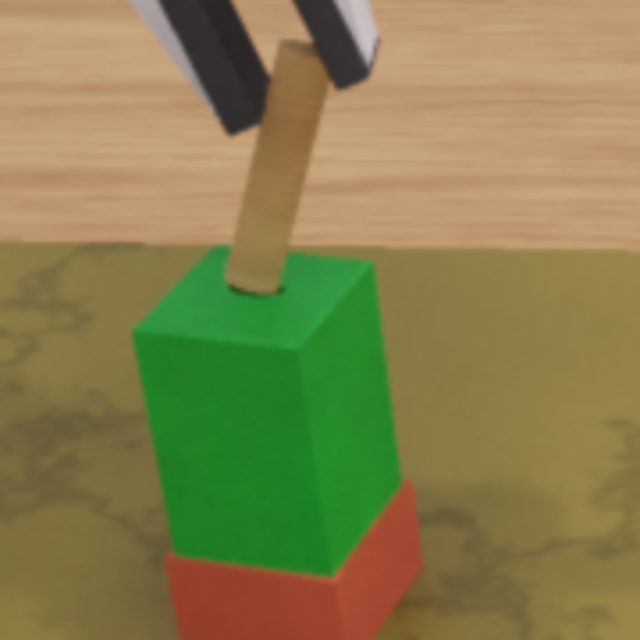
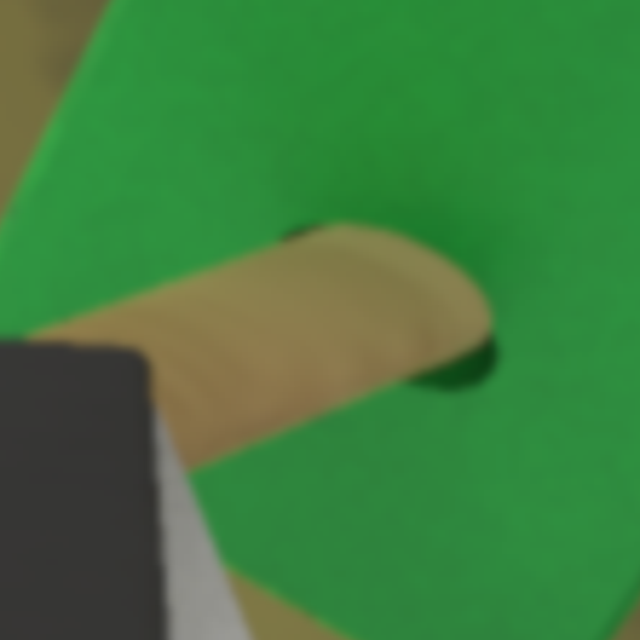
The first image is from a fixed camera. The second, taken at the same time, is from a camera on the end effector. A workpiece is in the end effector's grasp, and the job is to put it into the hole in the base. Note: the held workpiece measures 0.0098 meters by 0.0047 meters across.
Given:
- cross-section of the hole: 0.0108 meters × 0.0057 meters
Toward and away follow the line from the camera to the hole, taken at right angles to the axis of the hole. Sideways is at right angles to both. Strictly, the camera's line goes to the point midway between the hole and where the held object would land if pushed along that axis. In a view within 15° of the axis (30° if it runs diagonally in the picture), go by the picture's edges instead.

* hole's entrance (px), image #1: x=255, y=288
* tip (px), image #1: x=250, y=284
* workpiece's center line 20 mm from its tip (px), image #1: x=273, y=189
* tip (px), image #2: x=391, y=289
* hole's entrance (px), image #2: x=383, y=309
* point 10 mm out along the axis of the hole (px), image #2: x=326, y=407
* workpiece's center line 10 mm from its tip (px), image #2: x=256, y=343
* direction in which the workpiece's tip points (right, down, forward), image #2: [0.63, -0.31, 0.71]
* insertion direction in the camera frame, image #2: [0.33, -0.50, 0.80]
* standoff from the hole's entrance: 2 mm
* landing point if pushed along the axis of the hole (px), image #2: x=401, y=272
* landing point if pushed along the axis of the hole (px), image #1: x=252, y=293

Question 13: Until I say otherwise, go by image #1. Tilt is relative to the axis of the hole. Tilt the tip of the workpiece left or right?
Right

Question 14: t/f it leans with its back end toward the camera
true

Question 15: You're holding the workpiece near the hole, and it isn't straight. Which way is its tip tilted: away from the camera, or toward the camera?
away

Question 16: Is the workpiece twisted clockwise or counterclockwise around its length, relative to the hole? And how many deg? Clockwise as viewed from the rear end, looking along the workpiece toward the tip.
20° counterclockwise

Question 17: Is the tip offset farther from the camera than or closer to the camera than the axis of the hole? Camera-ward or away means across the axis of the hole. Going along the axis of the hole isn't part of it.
closer

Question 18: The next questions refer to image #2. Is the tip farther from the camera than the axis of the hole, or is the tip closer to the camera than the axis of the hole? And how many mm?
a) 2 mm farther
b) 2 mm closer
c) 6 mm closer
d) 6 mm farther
b

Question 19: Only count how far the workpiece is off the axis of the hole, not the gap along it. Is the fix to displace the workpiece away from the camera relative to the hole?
Yes
